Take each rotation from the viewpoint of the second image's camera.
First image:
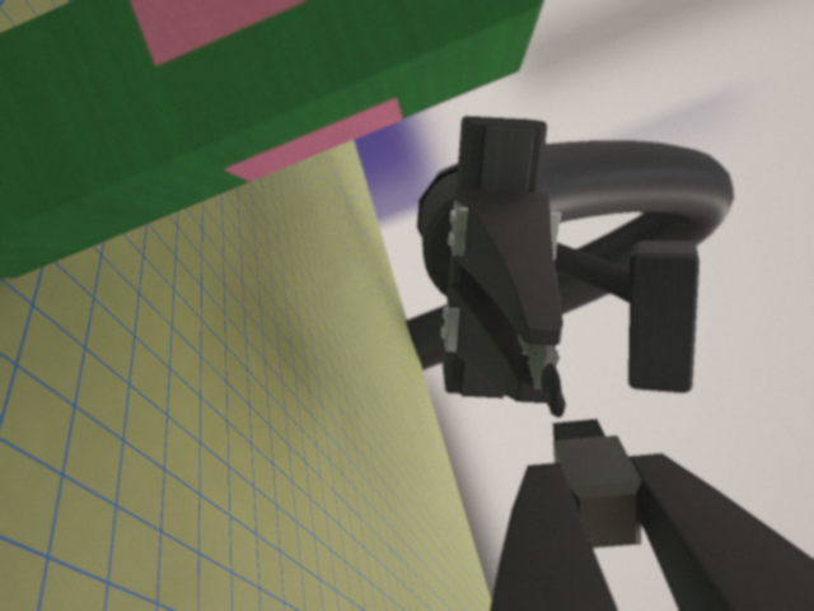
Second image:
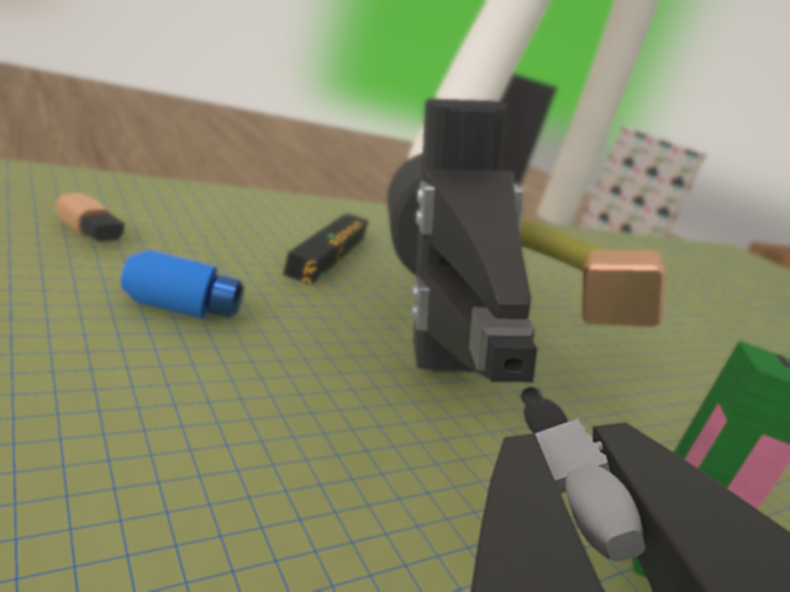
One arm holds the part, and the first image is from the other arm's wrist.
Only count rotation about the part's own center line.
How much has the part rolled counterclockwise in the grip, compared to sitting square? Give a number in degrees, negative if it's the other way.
+11
